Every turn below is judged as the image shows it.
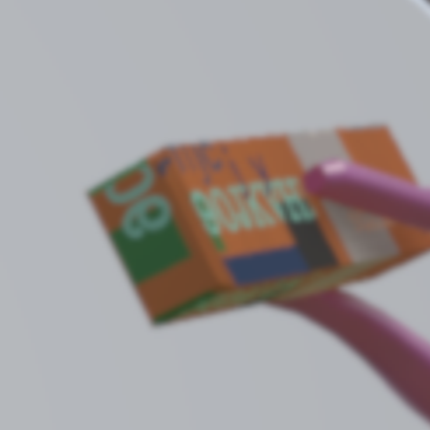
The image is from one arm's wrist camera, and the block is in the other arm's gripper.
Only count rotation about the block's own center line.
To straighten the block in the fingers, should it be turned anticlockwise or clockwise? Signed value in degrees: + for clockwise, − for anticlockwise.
-14

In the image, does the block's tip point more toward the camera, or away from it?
toward

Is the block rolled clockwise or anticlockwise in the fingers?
clockwise
